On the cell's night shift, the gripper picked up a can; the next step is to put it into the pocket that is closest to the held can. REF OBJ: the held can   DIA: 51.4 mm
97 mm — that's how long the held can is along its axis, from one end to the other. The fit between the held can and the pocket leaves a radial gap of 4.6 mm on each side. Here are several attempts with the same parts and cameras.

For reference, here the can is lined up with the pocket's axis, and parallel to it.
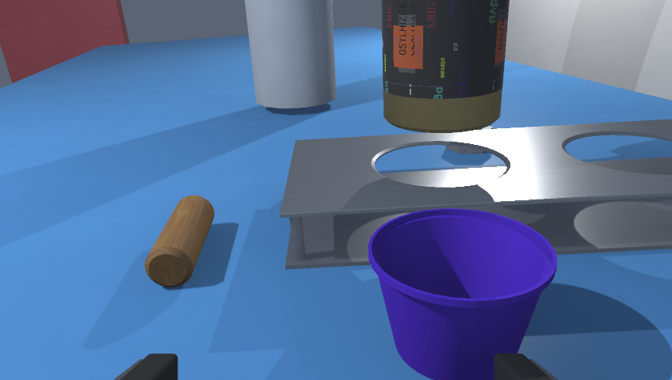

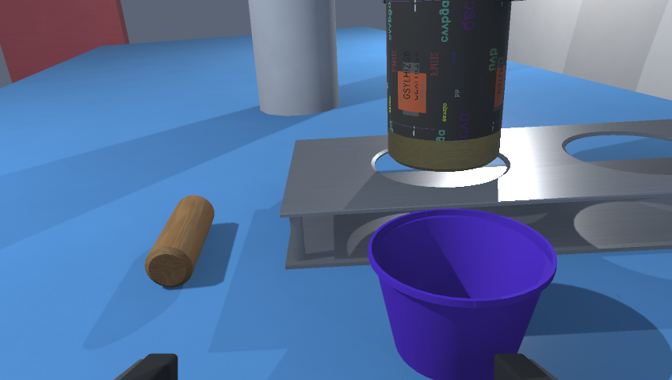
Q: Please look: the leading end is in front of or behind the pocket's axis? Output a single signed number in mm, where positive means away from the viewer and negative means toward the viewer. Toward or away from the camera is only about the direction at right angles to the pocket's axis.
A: 3.9
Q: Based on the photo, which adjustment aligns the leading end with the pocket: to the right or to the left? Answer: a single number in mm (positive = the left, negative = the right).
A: 1.4
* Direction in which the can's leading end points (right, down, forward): [0.05, 0.92, 0.39]

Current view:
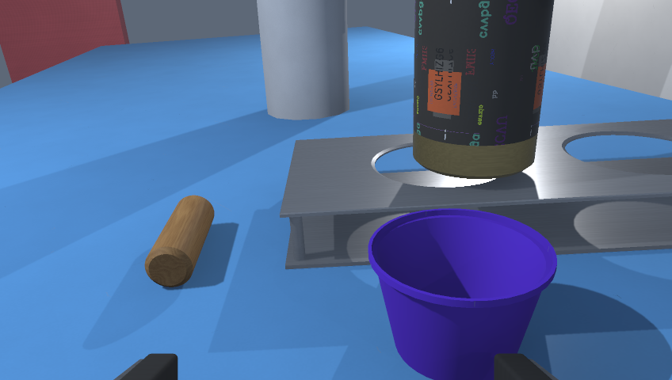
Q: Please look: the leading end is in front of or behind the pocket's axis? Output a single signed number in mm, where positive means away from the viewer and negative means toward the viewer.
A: -9.9
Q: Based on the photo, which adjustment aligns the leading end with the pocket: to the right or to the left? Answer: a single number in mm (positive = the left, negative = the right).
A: 14.4
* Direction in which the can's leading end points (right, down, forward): [0.05, 0.92, 0.40]

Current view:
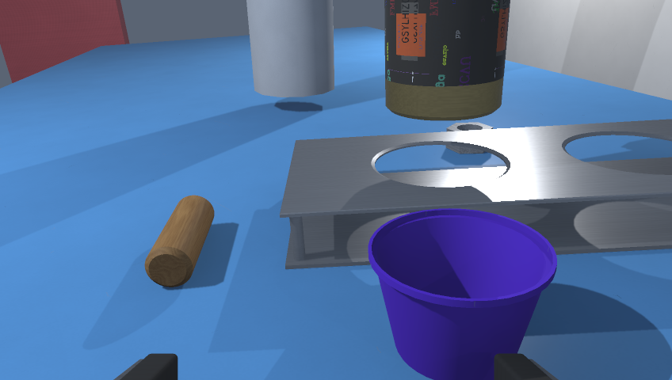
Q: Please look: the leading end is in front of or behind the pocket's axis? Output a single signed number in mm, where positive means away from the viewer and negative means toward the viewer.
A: 3.6
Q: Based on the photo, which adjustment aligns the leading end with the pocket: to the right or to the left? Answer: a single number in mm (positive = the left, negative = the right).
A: 0.5
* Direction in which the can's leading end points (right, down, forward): [0.05, 0.92, 0.39]

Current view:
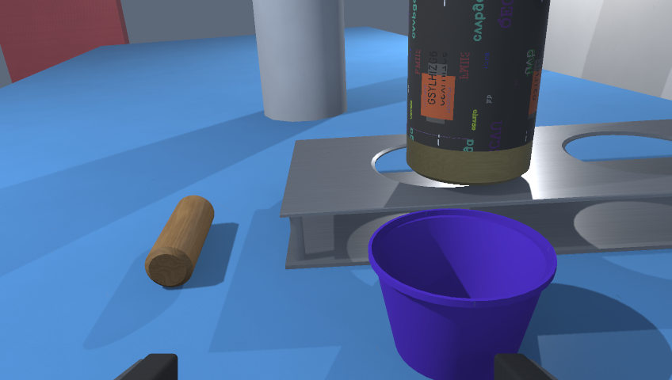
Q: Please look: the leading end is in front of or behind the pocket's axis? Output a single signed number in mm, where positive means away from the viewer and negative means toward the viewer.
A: -15.5
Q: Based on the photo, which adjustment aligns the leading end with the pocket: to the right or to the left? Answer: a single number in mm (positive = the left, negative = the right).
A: 11.9
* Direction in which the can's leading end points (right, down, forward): [0.04, 0.92, 0.38]

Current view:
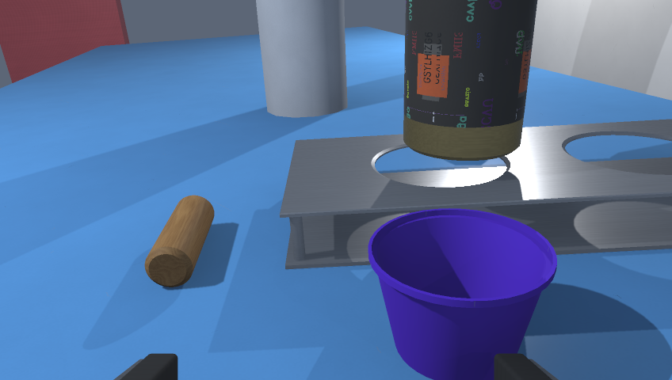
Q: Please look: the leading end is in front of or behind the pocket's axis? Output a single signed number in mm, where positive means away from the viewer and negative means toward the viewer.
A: -2.1
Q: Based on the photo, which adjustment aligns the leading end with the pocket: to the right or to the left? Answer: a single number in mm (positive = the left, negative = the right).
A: 9.2
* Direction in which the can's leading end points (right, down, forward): [0.03, 0.92, 0.38]

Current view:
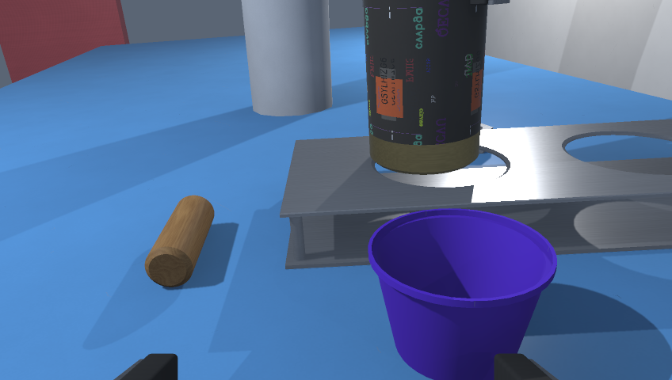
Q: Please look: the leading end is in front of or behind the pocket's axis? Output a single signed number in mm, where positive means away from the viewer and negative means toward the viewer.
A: 5.1
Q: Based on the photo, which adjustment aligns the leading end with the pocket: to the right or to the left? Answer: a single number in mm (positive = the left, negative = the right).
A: -7.4
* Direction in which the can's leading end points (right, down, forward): [0.07, 0.90, 0.42]

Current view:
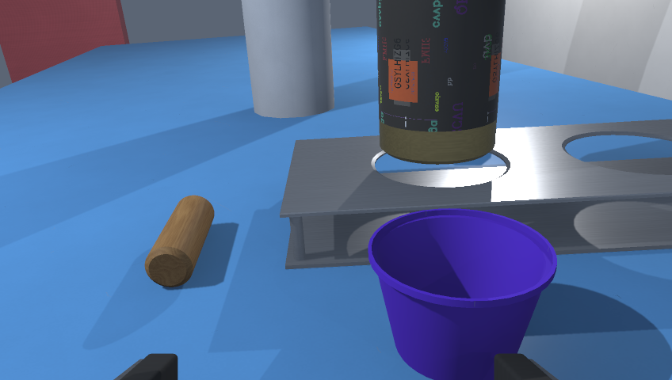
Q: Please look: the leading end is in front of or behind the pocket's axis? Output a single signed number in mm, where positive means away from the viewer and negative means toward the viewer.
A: -3.6
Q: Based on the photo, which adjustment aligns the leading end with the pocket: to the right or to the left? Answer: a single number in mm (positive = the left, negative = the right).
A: -1.7
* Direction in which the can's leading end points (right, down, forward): [0.06, 0.92, 0.38]
